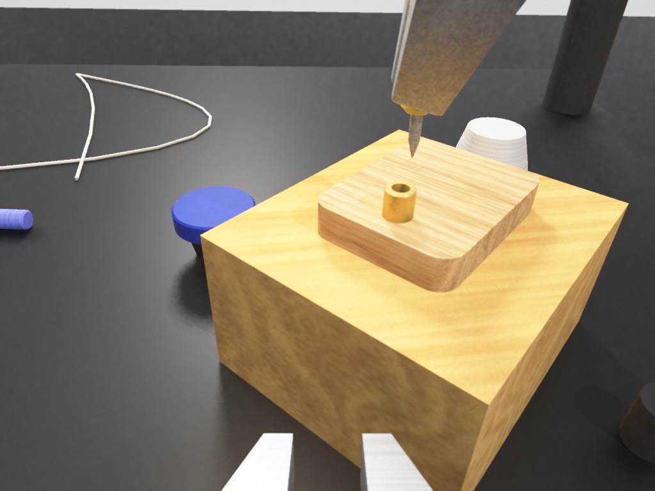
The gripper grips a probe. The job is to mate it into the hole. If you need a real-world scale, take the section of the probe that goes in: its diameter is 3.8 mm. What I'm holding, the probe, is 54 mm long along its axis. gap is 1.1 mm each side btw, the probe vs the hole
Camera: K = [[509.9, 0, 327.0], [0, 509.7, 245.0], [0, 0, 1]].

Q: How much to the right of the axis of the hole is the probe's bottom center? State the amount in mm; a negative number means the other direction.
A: +2.4
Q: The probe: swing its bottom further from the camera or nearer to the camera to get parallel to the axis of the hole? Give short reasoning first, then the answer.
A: Bottom at (412, 157)
10 mm back along its center line: (415, 127)
If it were straight, that would be at (415, 128)
The difference has a component of 1.4 px further from the camera
At about 1.22 px/mm, that's 1.4 / 1.22 = 1.1 mm
Its tail end leans asin(1.1 / 10) = 6° that way, so its bottom points nearer to the camera
Answer: further
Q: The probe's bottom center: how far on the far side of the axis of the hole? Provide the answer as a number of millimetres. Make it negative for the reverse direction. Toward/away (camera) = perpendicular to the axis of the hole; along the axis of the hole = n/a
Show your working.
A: Bottom at (412, 157), hole at (400, 188)
Gap along the axis ≈ 5.4 mm
Pushed straight in, it lands at (410, 172)
Its miss has a component of 16.4 px further from the camera
Scale that way ≈ 1.45 px/mm
Offset = 16.4 / 1.45 = 11.3 mm
Answer: +11.3
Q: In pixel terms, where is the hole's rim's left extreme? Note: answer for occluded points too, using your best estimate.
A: (391, 186)
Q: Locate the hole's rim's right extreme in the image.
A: (410, 189)
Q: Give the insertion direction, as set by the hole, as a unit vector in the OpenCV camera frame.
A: [-0.02, 0.81, 0.58]
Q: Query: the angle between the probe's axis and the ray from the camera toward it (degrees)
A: 71
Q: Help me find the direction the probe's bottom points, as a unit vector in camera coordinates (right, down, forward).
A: [-0.02, 0.88, 0.48]
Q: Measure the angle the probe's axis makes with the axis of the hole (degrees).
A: 7
